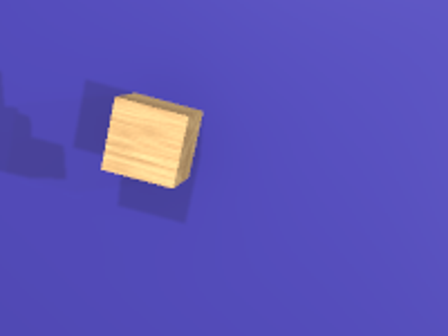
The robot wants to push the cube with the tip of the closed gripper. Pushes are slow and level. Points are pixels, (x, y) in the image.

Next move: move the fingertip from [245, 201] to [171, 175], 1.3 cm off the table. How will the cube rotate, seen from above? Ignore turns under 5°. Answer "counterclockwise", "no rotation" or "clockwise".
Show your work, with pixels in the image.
In the image, it goes mostly left.
The center of mass is at [153, 139].
The push's line passes below the center of mass.
Pushing left, below the center of mass, turns it clockwise.
Answer: clockwise
